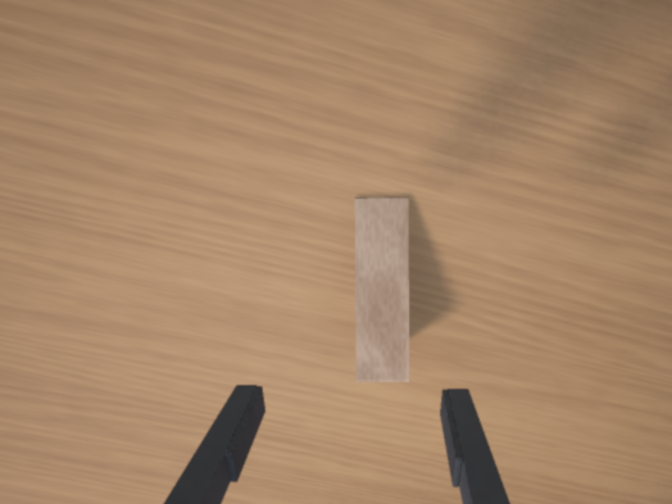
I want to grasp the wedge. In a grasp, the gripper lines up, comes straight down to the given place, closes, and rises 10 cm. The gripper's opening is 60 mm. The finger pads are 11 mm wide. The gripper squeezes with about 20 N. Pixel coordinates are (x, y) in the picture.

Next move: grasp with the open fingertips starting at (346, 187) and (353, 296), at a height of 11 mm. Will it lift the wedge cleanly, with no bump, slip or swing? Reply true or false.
false
